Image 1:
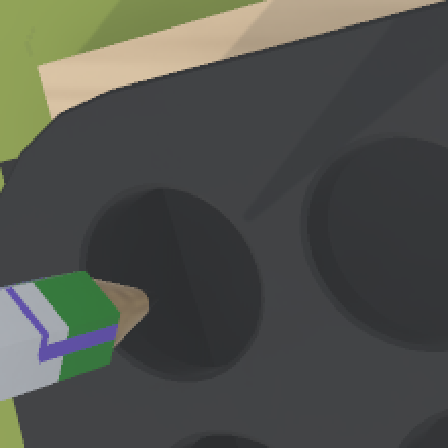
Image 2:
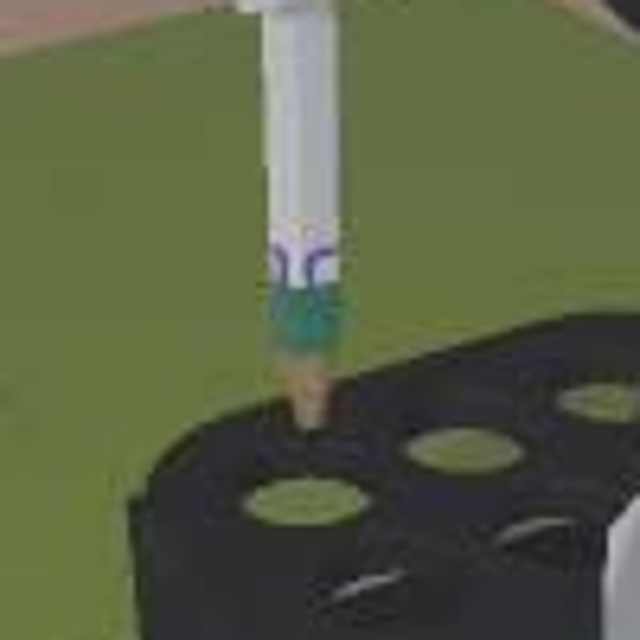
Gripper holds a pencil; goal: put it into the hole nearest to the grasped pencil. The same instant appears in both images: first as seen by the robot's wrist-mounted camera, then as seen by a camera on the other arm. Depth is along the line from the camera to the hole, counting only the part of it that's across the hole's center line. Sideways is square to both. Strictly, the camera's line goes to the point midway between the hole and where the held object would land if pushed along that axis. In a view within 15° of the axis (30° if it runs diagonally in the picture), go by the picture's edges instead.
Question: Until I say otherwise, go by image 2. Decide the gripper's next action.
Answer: It's lined up and straight, so slide it straight in.
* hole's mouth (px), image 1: (167, 281)
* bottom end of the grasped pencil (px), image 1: (153, 297)
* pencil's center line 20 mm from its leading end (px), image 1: (33, 331)
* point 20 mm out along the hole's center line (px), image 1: (52, 312)
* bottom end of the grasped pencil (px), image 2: (311, 450)
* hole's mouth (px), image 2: (304, 480)
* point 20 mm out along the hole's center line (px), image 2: (299, 319)
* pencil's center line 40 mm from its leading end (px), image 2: (301, 101)
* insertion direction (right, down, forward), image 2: [0.00, 0.86, 0.51]
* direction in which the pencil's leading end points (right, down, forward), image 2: [0.00, 0.86, 0.50]
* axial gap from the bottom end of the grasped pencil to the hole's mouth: 4.3 mm
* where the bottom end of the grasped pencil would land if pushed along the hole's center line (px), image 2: (312, 483)
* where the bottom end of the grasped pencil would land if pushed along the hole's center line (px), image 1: (175, 291)
